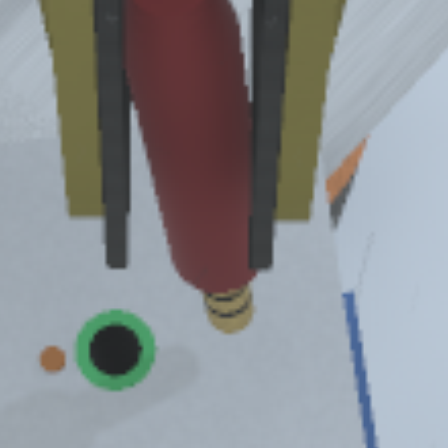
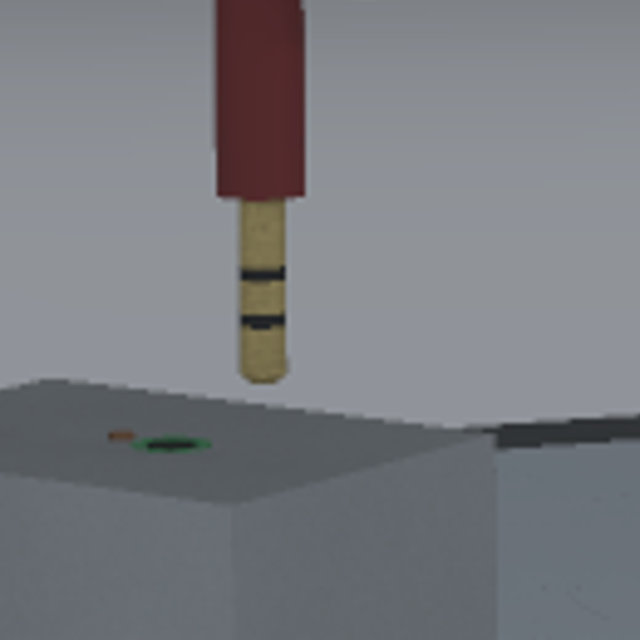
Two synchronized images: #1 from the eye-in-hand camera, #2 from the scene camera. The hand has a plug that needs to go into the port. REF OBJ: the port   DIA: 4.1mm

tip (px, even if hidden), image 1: (230, 312)
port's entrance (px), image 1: (115, 350)
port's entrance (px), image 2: (171, 444)
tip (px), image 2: (263, 380)
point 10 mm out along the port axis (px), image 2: (169, 314)
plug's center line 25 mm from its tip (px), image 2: (259, 46)
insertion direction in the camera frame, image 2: [0.02, 0.99, 0.15]
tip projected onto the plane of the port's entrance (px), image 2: (264, 458)
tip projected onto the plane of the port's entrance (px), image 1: (235, 337)
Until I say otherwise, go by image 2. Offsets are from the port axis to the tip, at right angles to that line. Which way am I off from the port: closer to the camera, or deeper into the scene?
Closer to the camera.
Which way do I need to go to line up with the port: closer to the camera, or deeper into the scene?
Deeper into the scene.
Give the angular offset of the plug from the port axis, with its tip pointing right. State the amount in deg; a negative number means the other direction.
0.0
